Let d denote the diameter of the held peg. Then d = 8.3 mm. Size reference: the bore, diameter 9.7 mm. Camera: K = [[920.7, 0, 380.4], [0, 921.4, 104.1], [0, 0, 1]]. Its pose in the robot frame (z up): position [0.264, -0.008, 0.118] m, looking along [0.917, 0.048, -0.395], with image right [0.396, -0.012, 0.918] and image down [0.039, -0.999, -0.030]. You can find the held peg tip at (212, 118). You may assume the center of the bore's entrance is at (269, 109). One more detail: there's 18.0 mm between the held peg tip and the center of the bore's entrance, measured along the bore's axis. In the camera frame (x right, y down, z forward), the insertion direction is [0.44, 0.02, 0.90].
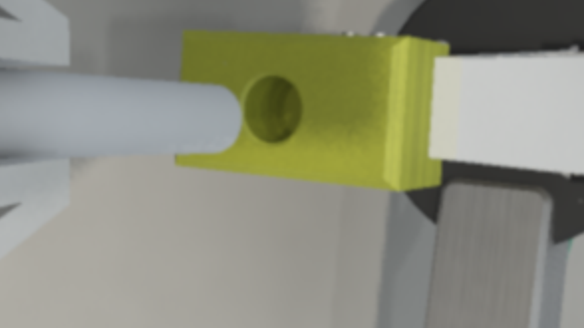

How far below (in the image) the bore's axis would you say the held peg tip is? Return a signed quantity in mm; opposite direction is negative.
+1.3
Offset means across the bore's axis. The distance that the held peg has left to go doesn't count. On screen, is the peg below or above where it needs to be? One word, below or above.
below
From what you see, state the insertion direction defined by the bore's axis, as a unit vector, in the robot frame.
[1.00, 0.02, 0.05]
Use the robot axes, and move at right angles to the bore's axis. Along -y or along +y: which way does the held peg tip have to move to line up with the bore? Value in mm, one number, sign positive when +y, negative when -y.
+1.5
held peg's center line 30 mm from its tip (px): (25, 114)
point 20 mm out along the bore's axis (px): (180, 107)
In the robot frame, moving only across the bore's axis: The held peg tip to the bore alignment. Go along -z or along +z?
-z
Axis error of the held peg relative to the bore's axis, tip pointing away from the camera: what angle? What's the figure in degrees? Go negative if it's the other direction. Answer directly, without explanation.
+1
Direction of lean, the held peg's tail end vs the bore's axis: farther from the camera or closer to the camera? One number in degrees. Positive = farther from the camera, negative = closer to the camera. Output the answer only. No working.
-1
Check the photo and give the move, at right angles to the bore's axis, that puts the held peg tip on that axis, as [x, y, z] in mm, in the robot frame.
[0.1, 1.5, -3.4]
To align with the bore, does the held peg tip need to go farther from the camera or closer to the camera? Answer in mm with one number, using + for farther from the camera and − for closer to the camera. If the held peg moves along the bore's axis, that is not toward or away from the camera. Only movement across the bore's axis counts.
+3.4
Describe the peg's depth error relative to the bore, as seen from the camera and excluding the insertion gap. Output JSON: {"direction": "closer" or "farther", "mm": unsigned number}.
{"direction": "closer", "mm": 3.4}
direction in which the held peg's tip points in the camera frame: [0.42, 0.03, 0.91]
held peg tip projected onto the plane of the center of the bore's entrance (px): (290, 119)
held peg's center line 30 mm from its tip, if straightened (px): (19, 118)
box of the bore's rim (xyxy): [241, 75, 299, 143]
